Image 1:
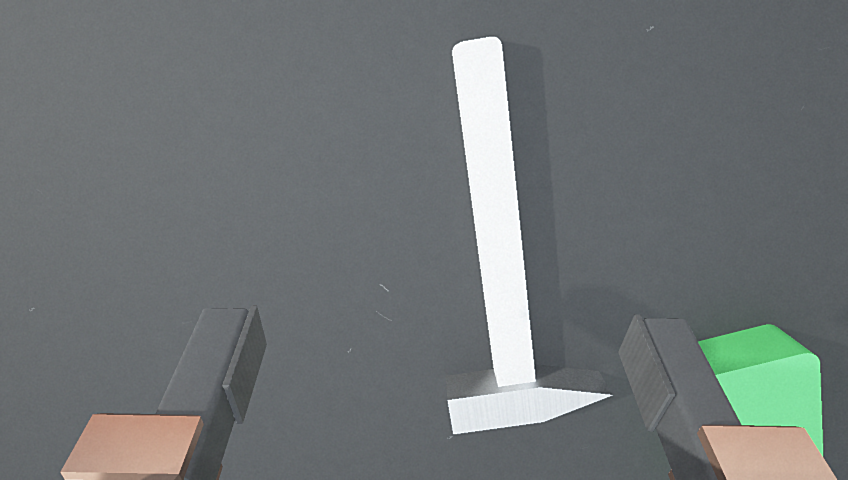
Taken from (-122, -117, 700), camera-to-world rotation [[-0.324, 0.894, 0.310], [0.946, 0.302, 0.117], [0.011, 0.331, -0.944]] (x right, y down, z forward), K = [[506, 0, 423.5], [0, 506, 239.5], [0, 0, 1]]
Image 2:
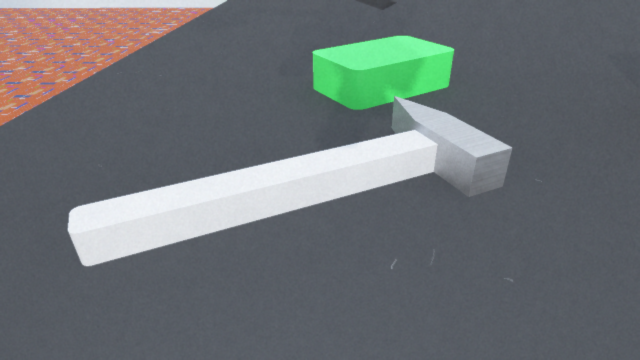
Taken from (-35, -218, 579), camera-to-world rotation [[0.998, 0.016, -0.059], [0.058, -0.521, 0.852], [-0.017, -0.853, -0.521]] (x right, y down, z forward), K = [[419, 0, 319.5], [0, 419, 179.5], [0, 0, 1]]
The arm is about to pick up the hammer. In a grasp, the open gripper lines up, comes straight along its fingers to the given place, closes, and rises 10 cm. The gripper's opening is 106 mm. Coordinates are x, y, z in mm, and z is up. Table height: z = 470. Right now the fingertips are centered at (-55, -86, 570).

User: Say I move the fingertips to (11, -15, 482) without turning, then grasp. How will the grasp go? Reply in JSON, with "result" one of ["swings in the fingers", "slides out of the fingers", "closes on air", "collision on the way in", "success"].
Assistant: {"result": "success"}
